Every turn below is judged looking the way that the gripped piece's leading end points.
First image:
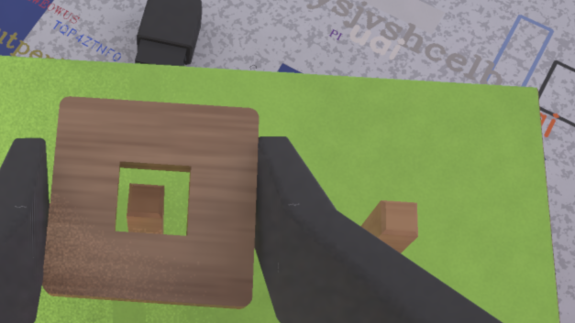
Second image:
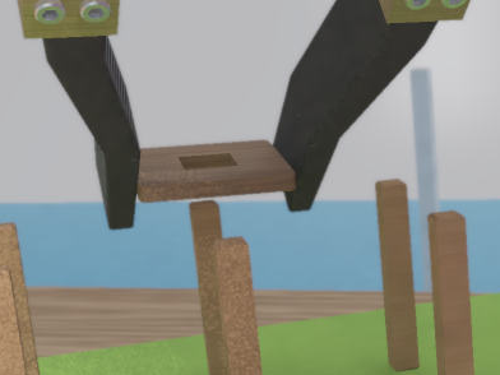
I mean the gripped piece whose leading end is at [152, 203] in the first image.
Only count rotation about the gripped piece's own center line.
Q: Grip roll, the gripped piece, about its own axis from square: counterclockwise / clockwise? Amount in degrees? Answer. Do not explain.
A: clockwise, 5 degrees

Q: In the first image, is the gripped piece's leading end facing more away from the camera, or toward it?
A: away
